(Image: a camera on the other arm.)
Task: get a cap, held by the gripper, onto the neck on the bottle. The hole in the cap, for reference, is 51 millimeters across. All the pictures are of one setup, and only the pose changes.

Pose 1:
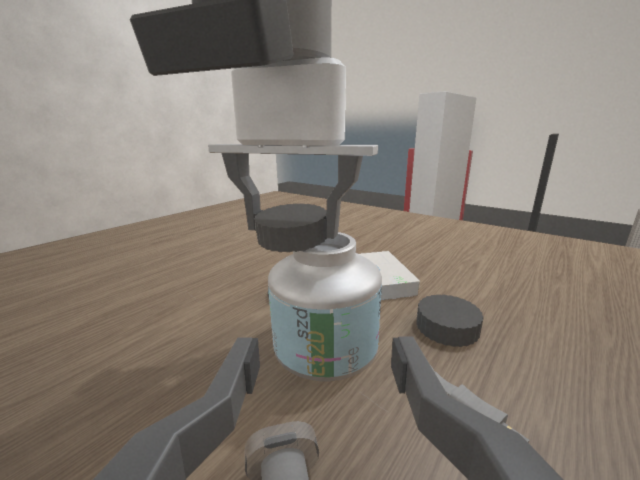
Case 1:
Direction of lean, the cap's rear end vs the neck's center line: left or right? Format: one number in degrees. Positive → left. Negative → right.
3

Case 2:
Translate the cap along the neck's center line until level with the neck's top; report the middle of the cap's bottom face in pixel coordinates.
[293, 239]

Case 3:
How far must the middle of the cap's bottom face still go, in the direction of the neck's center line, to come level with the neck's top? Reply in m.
0.0023 m

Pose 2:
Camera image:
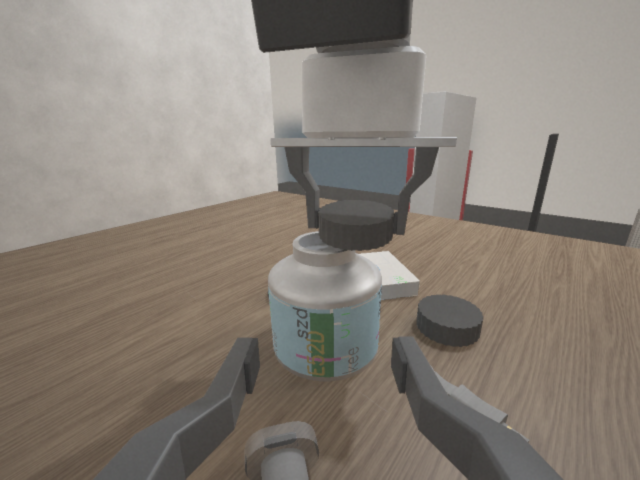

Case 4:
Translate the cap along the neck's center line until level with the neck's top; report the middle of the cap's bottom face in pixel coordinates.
[355, 242]

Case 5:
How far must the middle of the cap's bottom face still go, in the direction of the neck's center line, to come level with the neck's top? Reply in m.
0.0064 m

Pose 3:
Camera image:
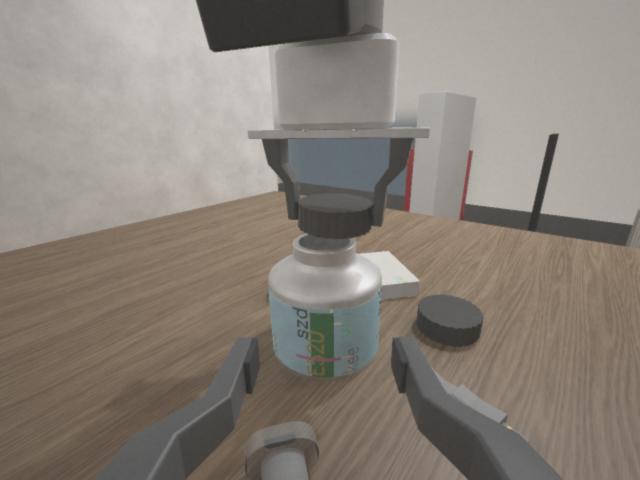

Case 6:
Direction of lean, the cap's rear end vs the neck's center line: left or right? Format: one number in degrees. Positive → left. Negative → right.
-2

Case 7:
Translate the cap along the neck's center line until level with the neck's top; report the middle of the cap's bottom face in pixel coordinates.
[334, 240]

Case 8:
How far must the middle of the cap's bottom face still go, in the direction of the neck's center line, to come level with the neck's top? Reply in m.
0.0125 m
